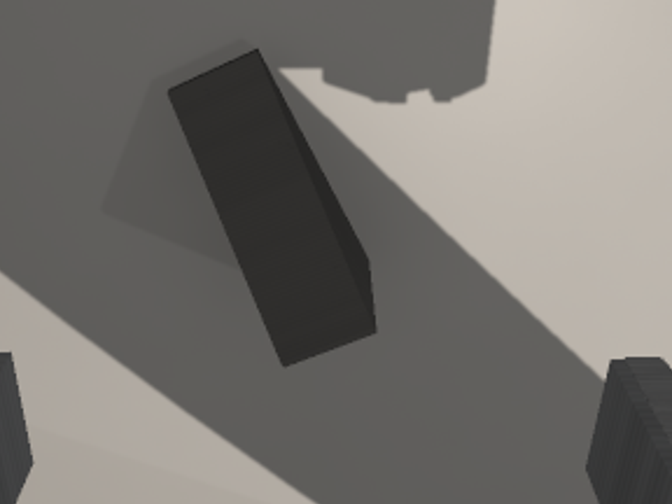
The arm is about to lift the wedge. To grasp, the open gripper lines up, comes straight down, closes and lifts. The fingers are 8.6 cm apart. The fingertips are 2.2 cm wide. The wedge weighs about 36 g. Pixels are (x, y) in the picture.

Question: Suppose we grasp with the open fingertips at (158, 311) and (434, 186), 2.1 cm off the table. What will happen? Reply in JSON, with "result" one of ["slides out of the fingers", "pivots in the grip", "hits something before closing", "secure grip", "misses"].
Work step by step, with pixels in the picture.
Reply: Way in: clear.
The fingers overlap it by 0.9 cm from their tips.
Width at the pads: 2.8 cm
Once gripped, the pads press on it head-on.
Weight: about 36 g
Center of mass: (288, 228), 0.4 cm horizontally from the middle of where it's gripped
The pads can hold that.
Answer: {"result": "secure grip"}
